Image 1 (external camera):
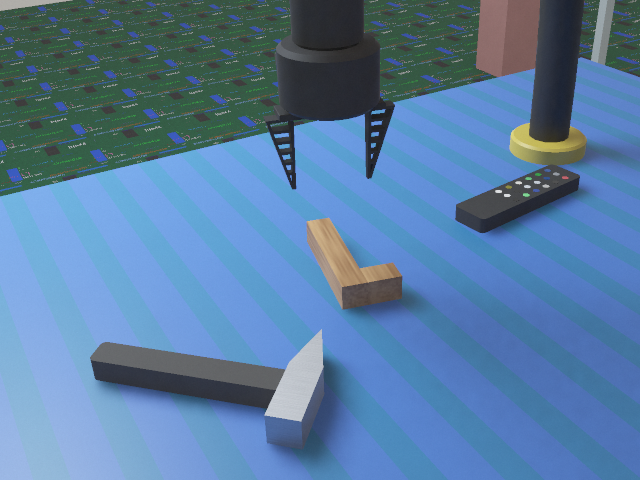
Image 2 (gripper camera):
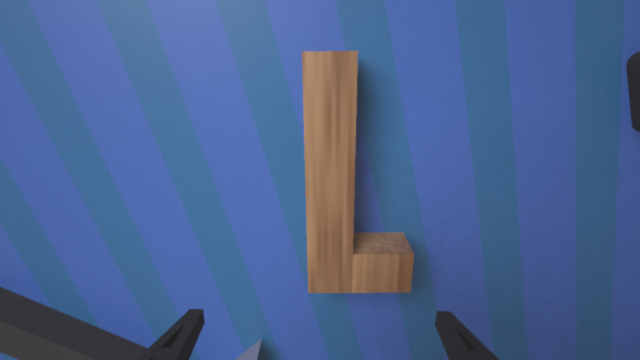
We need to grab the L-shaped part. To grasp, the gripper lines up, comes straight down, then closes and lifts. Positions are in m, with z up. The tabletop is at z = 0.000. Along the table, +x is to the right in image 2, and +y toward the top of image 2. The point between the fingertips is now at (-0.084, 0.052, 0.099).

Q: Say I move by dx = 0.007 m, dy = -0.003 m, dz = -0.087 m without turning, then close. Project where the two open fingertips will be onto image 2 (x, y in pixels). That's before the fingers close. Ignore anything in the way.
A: (274, 204) and (394, 205)

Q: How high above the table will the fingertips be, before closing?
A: 0.012 m

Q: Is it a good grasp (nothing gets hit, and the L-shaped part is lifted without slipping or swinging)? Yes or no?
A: Yes
